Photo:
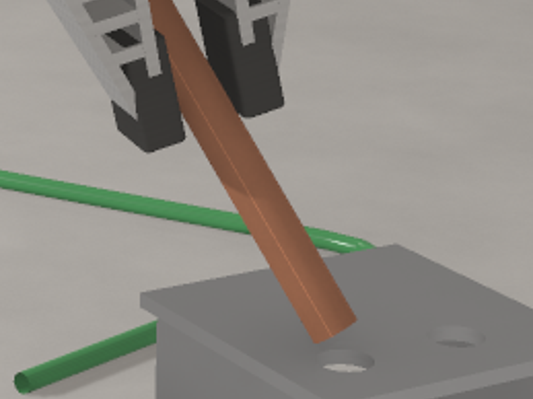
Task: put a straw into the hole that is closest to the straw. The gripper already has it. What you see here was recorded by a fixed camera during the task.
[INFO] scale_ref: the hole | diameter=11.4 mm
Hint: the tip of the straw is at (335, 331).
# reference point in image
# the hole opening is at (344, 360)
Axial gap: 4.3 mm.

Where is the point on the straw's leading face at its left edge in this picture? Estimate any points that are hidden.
(314, 343)
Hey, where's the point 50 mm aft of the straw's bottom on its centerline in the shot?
(203, 103)
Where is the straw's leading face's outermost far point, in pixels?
(338, 326)
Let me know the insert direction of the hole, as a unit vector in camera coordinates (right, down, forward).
[-0.01, 0.98, 0.20]
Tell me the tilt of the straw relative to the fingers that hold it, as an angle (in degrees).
28 degrees
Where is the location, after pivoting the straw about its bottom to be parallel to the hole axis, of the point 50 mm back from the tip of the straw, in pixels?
(345, 79)
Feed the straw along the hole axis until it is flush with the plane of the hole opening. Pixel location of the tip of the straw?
(334, 352)
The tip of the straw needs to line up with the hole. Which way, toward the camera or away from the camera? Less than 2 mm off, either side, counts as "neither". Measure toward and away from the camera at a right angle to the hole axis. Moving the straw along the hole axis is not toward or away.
toward
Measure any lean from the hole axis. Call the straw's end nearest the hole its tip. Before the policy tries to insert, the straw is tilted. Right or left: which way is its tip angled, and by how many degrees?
Right, 33 degrees
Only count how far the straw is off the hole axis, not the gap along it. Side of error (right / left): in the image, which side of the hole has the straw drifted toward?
Left
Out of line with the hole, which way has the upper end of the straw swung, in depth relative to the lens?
Away from the lens
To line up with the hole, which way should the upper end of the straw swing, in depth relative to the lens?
Toward the lens
